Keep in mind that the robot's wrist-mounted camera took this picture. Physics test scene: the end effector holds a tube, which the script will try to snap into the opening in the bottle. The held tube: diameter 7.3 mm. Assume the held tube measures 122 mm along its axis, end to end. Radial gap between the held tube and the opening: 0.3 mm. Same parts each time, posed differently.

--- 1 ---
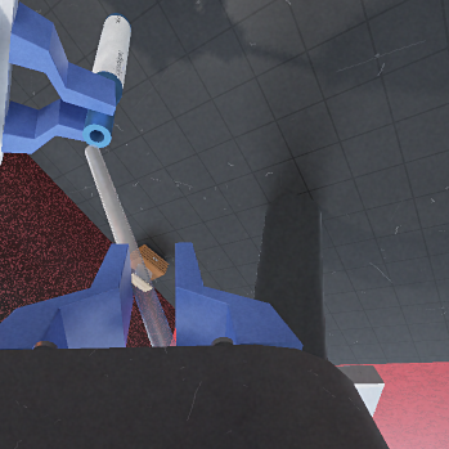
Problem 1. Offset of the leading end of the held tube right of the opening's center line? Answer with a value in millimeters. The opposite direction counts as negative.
-0.9
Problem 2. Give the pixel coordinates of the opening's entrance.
(96, 136)
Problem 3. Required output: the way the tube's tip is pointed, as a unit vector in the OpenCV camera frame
[-0.36, -0.71, 0.61]
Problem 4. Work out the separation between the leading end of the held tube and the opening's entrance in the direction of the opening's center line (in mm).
16.9 mm

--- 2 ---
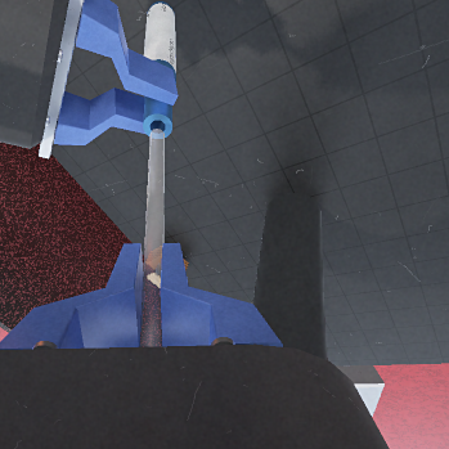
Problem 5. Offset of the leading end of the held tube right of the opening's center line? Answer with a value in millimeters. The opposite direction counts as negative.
0.0
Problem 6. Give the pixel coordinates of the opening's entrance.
(157, 126)
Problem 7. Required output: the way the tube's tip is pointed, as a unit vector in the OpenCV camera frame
[-0.03, -0.80, 0.60]
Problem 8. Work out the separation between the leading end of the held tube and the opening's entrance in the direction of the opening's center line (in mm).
6.6 mm

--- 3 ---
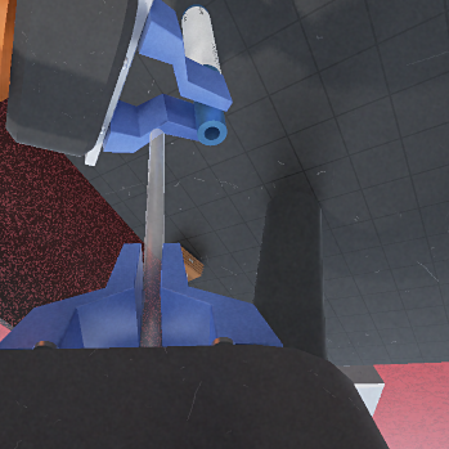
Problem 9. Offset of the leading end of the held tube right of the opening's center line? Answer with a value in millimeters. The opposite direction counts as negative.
-26.9
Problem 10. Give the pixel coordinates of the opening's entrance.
(212, 133)
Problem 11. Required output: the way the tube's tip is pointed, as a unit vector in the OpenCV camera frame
[-0.03, -0.80, 0.60]
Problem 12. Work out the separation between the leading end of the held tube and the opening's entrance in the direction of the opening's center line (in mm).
0.5 mm

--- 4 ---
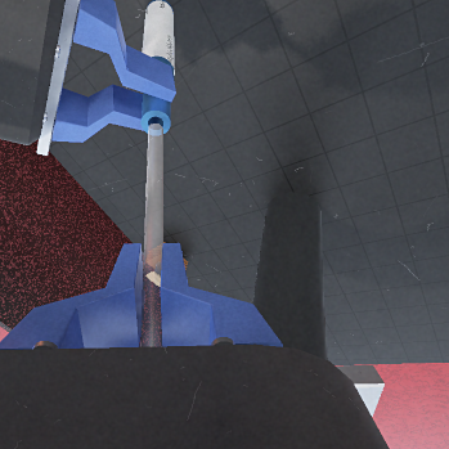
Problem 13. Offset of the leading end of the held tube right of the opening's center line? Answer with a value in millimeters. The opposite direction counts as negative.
0.1
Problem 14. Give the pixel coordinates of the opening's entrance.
(155, 123)
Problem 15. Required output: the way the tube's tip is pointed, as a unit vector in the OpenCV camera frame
[-0.03, -0.83, 0.56]
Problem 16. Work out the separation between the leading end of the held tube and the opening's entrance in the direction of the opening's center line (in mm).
7.8 mm

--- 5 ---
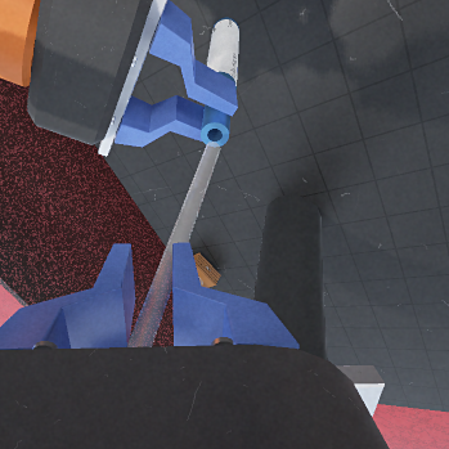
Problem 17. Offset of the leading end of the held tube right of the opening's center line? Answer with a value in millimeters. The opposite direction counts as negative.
-0.1
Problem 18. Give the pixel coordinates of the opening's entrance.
(214, 135)
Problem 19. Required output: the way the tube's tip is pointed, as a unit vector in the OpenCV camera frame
[0.26, -0.73, 0.63]
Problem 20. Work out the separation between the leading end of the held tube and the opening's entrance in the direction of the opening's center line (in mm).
11.3 mm

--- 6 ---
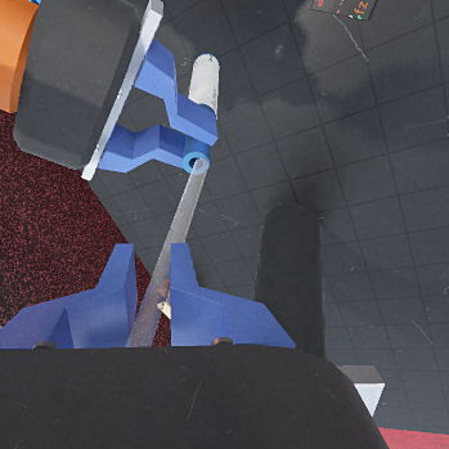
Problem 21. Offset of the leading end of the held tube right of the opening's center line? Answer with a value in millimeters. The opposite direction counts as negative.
3.2
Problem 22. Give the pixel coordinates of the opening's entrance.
(195, 163)
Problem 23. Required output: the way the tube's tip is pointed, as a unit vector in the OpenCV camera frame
[0.21, -0.65, 0.73]
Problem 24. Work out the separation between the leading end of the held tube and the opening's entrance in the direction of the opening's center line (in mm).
6.6 mm

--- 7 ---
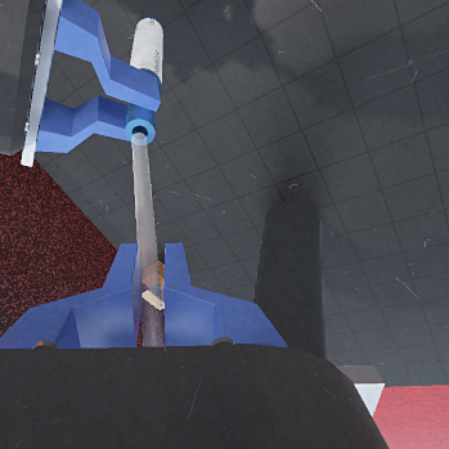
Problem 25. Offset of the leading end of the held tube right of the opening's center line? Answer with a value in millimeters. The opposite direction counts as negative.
-0.2
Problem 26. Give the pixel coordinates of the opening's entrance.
(140, 132)
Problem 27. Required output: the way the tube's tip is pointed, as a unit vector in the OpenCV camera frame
[-0.13, -0.78, 0.61]
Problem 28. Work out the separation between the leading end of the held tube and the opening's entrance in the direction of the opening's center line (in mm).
2.5 mm

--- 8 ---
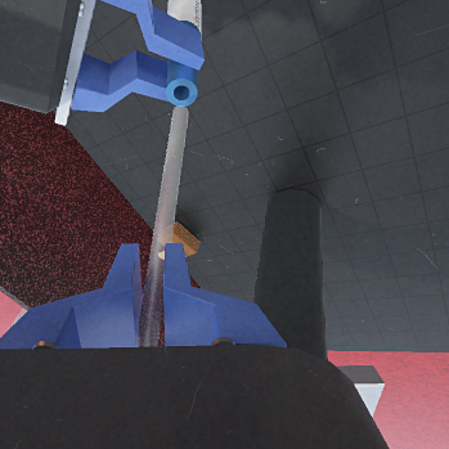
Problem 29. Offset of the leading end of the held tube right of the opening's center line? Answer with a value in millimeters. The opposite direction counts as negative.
-0.1
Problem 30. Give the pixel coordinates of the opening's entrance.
(181, 93)
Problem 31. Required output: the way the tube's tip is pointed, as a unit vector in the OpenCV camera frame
[0.10, -0.89, 0.44]
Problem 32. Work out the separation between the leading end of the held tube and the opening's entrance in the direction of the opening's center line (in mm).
11.5 mm
